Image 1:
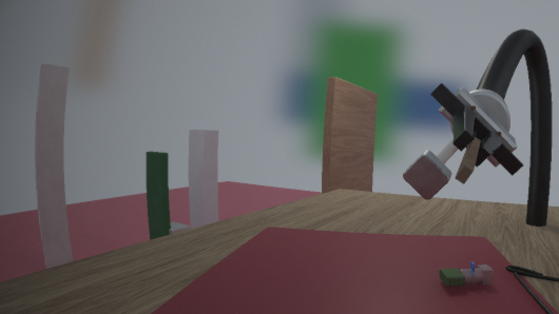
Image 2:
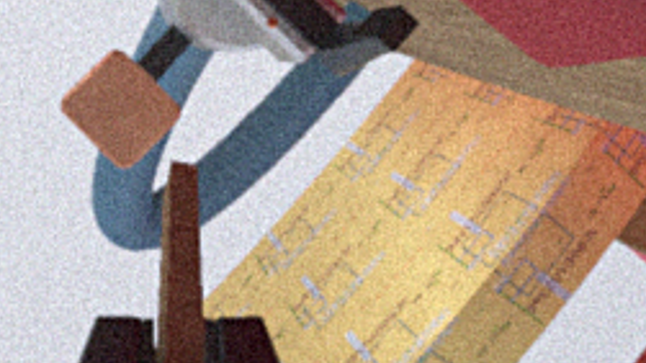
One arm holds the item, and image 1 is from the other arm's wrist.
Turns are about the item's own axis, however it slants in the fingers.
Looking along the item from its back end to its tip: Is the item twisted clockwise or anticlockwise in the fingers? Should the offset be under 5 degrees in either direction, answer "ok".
clockwise

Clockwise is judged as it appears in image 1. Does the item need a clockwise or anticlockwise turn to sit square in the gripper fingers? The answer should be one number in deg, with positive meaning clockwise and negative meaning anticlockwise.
11
